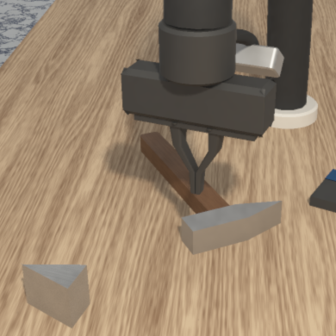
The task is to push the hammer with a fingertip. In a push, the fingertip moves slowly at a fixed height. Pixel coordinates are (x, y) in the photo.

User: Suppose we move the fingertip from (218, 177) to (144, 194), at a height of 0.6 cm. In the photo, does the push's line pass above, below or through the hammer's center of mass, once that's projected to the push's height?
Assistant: Above it

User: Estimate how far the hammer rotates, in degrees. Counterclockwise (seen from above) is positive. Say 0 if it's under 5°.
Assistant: 35
